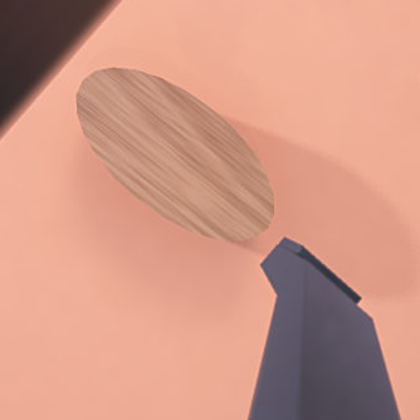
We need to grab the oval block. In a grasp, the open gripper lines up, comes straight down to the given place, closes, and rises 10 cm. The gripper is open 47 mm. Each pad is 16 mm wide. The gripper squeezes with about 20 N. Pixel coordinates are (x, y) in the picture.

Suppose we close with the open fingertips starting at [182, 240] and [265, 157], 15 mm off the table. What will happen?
It's held firmly, and lifts cleanly.
